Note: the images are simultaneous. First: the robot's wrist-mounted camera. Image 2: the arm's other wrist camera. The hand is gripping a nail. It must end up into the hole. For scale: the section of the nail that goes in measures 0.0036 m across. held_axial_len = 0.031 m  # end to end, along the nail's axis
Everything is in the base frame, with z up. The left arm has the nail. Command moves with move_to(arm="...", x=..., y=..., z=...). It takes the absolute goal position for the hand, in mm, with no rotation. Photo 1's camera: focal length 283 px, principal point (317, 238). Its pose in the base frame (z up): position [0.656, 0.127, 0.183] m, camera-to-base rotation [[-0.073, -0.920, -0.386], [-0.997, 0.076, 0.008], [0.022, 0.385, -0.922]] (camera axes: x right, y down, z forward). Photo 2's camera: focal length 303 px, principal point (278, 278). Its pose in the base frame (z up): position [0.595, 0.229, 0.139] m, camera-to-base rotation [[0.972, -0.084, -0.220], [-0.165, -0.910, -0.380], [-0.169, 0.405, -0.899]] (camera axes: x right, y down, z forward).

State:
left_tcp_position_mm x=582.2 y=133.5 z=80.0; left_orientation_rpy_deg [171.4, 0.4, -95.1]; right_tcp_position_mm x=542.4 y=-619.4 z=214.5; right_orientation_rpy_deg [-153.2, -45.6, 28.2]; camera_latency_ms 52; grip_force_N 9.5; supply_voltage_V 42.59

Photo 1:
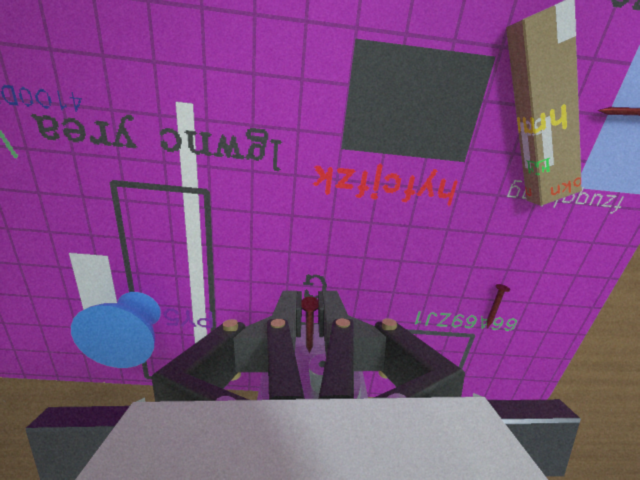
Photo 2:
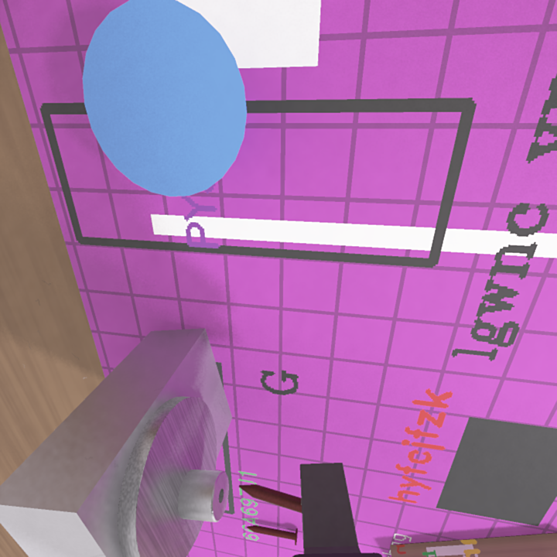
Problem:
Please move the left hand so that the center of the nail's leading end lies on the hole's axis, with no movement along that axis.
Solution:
move_to(arm="left", x=582.2, y=127.8, z=80.0)

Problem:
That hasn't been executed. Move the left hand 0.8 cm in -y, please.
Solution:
move_to(arm="left", x=582.2, y=125.5, z=80.0)
